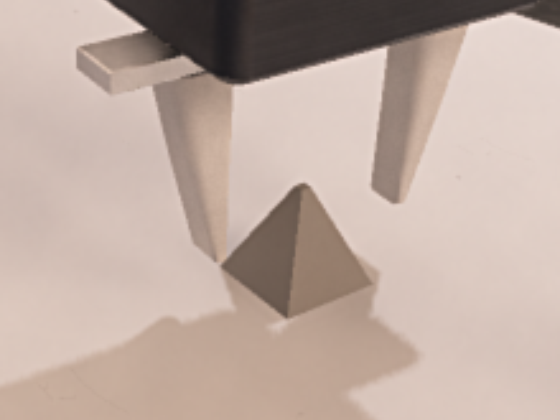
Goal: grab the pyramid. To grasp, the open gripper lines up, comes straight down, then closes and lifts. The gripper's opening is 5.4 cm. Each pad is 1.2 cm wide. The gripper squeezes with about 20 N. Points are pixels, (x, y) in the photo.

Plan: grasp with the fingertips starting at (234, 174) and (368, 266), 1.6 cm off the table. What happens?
It's held firmly, and lifts cleanly.
